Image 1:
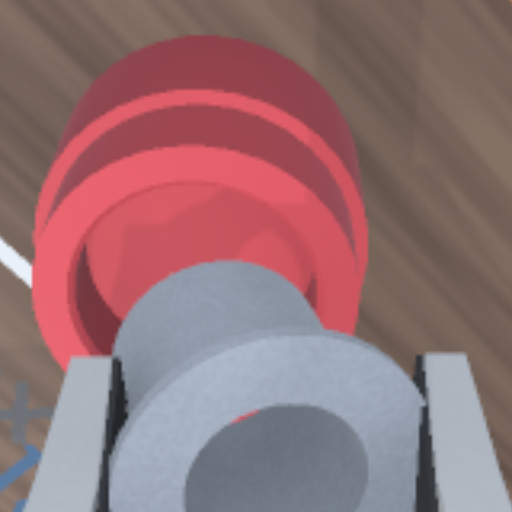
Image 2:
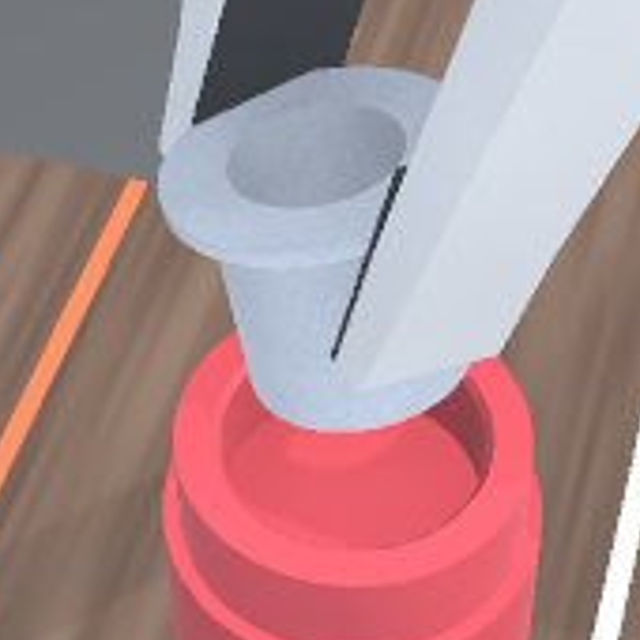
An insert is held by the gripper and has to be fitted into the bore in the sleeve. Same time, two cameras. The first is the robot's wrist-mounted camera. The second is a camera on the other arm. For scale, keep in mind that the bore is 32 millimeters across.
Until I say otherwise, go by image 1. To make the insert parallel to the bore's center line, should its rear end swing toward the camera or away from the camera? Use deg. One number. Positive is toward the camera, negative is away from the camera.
-5

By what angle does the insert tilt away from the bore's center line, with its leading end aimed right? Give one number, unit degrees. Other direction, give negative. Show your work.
Leading end at (217, 358)
20 mm back along its center line: (256, 442)
If it were straight, that would be at (209, 453)
The difference has a component of 45.5 px right
At about 8.9 px/mm, that's 45.5 / 8.9 = 5.1 mm
Its rear end leans asin(5.1 / 20) = 15° that way, so its leading end points left
Final answer: -15

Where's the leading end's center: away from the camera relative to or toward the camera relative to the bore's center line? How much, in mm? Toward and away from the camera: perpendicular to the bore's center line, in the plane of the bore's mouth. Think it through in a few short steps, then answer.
Image 1: leading end at (217, 358), bore at (195, 299)
Image 2: leading end at (361, 355), bore at (352, 432)
Let g be the gap along the axis, d the offset away from image 1's camera, and s the offset to the right in image 1
s ≈ 3.5 mm
In image 1 it looks 7.0 mm out along the axis: 0.5 g + 0.87 d - 0.02 s = 7.0
In image 2 it looks 1.0 mm across the axis (right is positive): 0.89 d - 0.45 s = 1.0
Solving: g = 9.1 mm, d = 2.9 mm
Final answer: Away, 2.9 mm

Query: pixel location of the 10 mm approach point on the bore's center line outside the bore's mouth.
(191, 339)

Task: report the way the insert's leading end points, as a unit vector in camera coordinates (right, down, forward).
[-0.25, -0.49, 0.83]

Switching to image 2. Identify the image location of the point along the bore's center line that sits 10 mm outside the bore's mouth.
(353, 379)

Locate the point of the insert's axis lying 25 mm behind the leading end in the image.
(322, 182)

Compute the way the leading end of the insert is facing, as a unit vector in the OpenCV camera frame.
[0.21, 0.83, 0.52]

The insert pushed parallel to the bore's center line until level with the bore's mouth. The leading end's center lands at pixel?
(360, 404)

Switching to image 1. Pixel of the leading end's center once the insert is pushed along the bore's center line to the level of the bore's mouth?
(220, 320)

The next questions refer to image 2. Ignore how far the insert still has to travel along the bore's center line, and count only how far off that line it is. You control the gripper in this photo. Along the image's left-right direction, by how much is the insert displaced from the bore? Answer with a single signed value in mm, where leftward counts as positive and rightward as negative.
-0.9 mm
